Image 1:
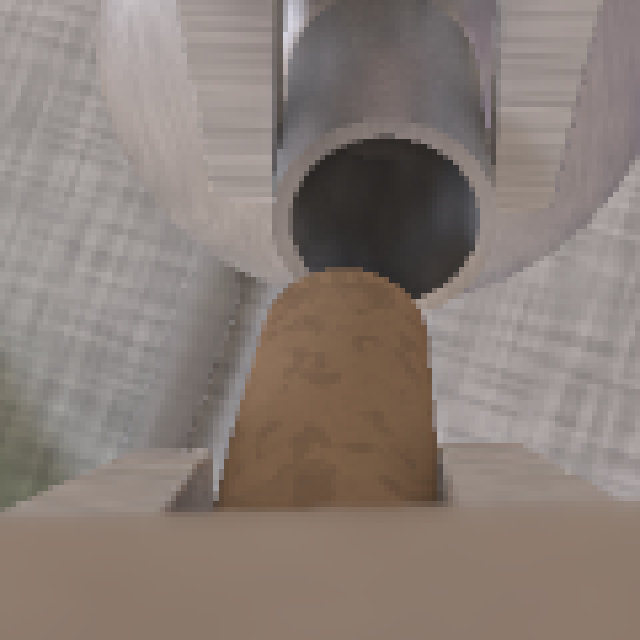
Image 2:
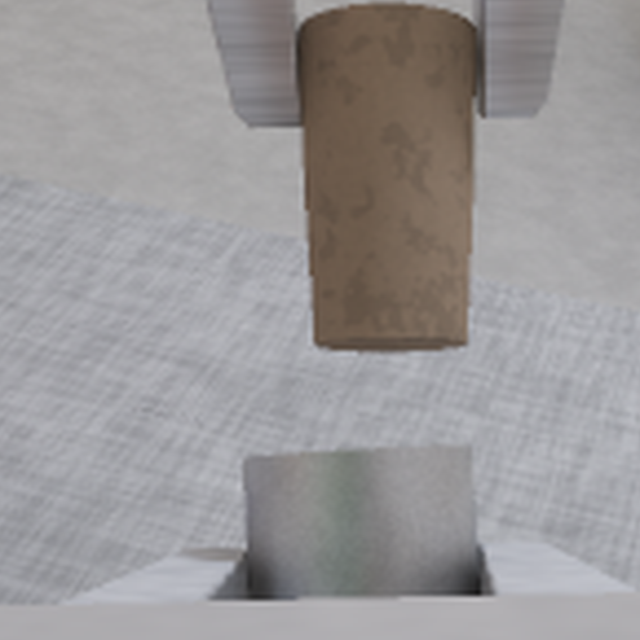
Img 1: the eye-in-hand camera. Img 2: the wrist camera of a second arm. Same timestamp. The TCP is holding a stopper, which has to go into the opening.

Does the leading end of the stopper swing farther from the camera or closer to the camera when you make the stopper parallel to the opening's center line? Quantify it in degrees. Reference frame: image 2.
0°
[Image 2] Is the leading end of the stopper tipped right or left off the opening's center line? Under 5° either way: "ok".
ok
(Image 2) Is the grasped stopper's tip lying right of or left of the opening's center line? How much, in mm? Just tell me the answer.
right, 3 mm
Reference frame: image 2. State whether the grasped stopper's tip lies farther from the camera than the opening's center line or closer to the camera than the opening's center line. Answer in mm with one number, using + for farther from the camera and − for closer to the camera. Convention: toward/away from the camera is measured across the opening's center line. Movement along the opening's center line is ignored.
5
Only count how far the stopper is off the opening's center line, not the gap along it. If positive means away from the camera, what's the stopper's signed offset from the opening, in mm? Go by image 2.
+5 mm
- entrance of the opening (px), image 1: (385,222)
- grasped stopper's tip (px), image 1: (345,340)
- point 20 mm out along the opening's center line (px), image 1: (387,358)
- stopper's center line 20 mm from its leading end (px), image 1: (328,501)
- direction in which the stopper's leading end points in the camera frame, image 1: [0.01, -0.47, 0.88]
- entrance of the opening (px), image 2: (357,452)
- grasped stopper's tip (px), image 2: (391,344)
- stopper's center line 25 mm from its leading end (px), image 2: (387,55)
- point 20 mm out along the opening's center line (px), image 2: (345,205)
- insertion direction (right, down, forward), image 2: [0.06, 0.99, -0.09]
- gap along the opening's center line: 9 mm
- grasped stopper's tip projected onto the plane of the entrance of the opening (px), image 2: (396,451)
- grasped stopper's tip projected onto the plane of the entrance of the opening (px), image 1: (346,281)
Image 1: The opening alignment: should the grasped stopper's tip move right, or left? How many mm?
right, 3 mm
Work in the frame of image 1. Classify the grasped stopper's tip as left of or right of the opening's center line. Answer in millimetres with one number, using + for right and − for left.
-3
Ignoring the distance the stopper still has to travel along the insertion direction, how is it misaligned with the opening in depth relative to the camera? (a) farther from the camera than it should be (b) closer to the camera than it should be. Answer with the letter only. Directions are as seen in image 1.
a
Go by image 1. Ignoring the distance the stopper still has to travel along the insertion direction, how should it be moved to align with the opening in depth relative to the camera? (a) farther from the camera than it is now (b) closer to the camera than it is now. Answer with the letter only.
b
